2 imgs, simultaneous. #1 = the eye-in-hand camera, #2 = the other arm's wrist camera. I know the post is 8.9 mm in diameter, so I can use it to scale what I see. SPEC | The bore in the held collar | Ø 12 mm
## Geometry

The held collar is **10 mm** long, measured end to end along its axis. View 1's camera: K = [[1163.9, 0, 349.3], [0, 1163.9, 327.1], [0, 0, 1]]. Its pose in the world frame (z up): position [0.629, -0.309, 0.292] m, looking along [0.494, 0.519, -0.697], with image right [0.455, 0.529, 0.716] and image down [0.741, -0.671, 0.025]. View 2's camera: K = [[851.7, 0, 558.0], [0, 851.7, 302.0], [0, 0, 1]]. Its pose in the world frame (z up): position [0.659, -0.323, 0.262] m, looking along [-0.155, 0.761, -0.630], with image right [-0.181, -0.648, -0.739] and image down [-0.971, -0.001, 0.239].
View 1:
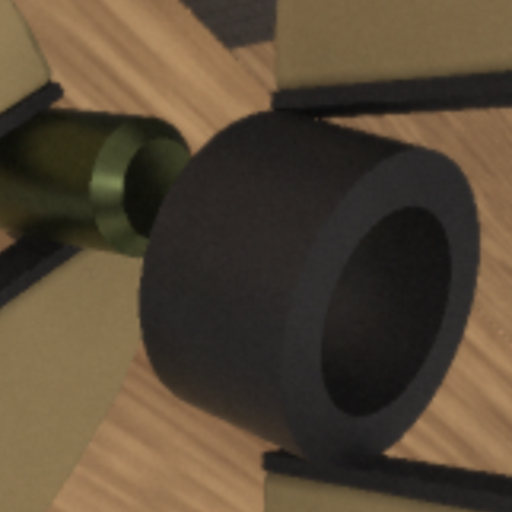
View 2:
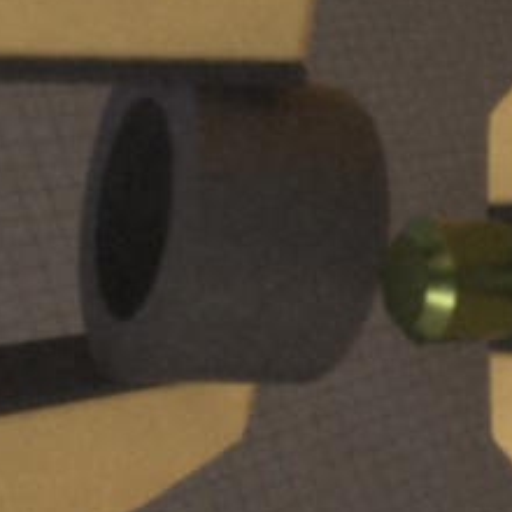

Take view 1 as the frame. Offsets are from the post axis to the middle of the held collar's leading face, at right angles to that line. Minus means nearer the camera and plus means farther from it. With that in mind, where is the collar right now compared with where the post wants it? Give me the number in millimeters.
+0.8 mm
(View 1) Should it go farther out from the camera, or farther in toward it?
Farther in toward the camera, 0.8 mm.
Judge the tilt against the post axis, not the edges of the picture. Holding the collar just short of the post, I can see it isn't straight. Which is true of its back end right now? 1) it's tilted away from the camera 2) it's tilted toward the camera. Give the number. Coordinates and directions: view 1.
1
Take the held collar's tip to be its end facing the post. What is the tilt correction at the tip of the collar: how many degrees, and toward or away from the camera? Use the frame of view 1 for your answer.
2° away from the camera
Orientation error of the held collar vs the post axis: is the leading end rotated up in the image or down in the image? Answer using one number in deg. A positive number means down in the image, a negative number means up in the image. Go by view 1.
-7
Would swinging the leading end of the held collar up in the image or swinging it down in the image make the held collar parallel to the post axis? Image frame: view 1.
Down
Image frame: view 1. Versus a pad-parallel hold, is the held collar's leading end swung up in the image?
Yes
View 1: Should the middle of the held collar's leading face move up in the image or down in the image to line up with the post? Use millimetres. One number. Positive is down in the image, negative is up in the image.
-3.4
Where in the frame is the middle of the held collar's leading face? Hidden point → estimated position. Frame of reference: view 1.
[249, 262]
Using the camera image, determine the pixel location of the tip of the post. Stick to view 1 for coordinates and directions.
[160, 190]
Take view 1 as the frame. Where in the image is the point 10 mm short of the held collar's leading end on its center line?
[386, 311]
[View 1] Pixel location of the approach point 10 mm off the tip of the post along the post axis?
[282, 208]
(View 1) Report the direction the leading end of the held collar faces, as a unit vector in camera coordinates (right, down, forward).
[-0.79, -0.30, 0.54]
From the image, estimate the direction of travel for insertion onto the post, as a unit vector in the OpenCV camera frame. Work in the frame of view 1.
[-0.79, -0.17, 0.58]
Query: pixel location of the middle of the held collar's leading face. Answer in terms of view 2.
[309, 235]
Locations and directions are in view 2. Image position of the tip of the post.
[403, 281]
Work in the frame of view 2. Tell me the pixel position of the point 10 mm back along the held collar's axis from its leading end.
[136, 210]
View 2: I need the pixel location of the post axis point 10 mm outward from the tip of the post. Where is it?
[259, 285]
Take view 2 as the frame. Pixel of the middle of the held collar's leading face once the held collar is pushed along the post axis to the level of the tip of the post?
[415, 236]
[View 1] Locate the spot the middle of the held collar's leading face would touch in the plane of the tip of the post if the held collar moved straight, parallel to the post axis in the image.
[161, 245]
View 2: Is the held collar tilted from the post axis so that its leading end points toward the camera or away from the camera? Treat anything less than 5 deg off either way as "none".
none
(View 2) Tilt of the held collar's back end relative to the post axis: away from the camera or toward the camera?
Toward
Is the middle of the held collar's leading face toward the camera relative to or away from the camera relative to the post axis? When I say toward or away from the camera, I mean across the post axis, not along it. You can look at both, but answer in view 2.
Toward
